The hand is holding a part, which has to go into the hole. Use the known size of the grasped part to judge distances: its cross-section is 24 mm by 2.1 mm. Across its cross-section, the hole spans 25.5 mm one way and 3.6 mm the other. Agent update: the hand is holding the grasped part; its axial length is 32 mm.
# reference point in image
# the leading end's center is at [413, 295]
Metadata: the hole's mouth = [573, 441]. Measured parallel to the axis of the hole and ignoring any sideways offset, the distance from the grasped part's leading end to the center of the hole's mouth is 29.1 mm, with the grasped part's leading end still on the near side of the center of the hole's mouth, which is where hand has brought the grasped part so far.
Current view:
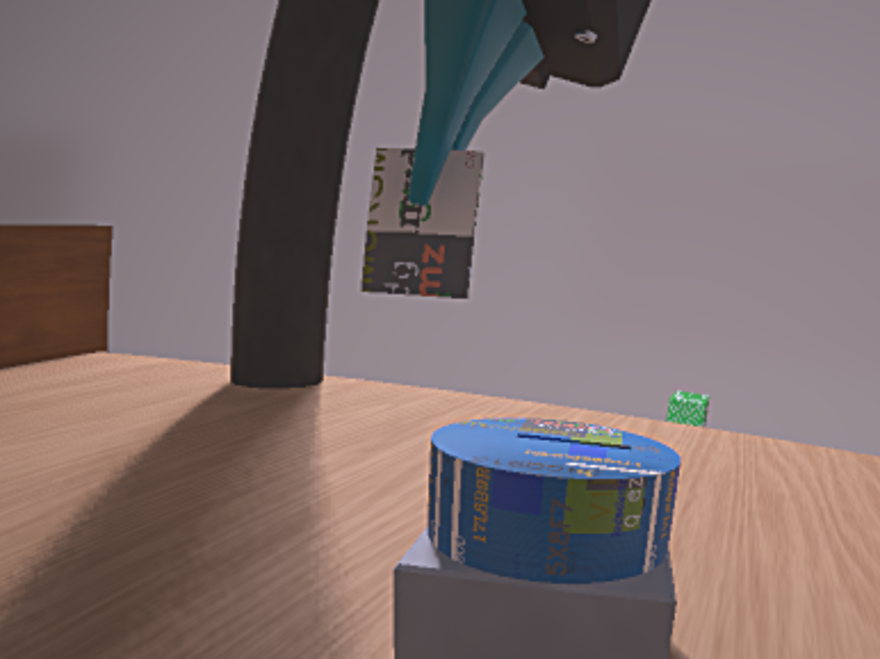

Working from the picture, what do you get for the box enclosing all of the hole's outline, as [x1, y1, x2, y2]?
[516, 433, 631, 449]
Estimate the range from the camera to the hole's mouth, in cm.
16.2 cm
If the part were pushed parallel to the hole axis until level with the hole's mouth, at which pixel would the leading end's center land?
[404, 426]
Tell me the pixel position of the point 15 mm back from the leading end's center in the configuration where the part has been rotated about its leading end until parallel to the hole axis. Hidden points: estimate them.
[420, 226]
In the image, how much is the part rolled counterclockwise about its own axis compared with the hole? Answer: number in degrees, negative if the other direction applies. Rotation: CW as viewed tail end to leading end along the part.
0.0
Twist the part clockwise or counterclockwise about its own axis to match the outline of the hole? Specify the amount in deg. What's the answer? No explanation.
0.0 degrees
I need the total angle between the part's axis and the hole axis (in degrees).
0.0 degrees
